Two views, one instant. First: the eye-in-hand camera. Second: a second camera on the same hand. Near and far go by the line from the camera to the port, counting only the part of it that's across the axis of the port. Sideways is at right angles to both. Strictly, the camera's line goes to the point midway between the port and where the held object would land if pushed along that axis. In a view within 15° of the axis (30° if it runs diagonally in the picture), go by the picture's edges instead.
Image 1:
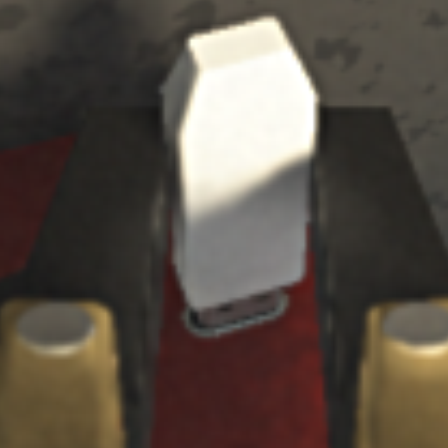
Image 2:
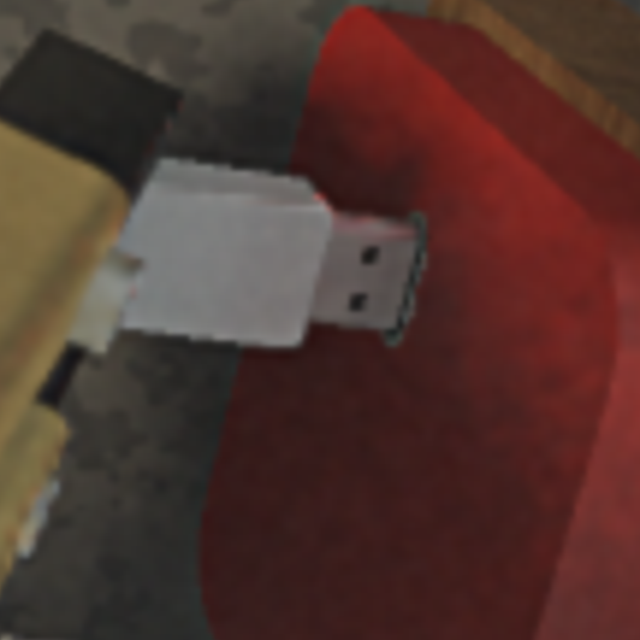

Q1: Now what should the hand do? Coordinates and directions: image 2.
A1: It's lined up and straight, so guide it straight in.

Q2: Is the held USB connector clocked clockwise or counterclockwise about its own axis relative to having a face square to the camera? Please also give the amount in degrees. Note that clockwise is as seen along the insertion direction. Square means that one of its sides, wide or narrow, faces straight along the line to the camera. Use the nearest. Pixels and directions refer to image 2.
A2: 24° clockwise

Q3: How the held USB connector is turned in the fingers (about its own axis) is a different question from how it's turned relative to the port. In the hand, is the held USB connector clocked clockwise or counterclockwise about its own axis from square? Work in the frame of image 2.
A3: counterclockwise
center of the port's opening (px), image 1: (235, 308)
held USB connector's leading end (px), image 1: (239, 308)
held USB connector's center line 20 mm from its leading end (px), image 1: (239, 200)
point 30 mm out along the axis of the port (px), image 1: (234, 133)
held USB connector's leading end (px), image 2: (404, 275)
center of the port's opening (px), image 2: (404, 279)
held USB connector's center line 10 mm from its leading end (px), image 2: (261, 259)
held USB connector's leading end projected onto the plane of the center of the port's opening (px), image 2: (406, 275)
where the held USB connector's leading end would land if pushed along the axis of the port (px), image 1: (239, 308)
